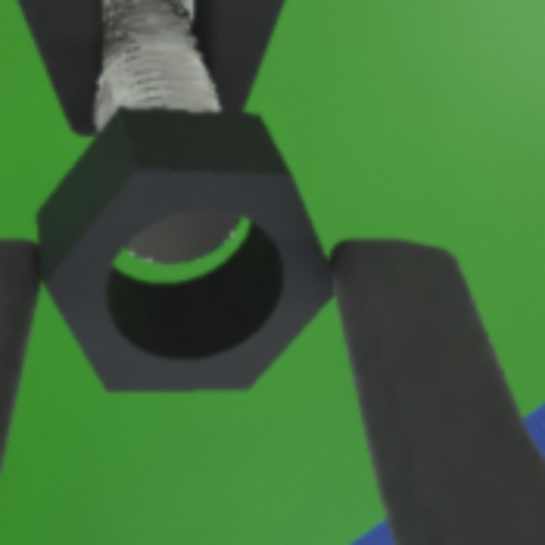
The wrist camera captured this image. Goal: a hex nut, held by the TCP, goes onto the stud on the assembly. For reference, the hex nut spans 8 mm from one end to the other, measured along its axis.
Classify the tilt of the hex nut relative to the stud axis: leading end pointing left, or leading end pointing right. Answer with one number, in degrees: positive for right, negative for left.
-4

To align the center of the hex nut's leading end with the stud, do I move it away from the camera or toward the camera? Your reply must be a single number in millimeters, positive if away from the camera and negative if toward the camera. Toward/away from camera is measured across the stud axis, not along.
0.0

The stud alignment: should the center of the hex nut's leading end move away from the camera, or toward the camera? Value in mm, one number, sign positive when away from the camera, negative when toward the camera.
0.0

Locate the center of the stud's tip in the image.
(175, 207)

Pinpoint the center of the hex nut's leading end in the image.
(173, 214)

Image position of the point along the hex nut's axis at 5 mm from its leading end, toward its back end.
(186, 255)

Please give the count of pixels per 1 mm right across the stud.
14.7

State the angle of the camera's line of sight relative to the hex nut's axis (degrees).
33°

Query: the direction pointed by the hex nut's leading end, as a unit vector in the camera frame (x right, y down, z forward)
[-0.18, -0.45, 0.87]

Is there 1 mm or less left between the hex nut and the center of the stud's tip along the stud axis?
yes

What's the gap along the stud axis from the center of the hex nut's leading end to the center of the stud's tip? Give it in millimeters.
0.7 mm

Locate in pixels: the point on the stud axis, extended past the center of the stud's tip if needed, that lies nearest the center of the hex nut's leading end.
(176, 213)

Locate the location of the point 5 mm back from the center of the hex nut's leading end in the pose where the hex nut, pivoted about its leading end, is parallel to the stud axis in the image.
(180, 256)

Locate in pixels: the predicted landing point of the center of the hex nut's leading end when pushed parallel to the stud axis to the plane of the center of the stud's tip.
(171, 208)
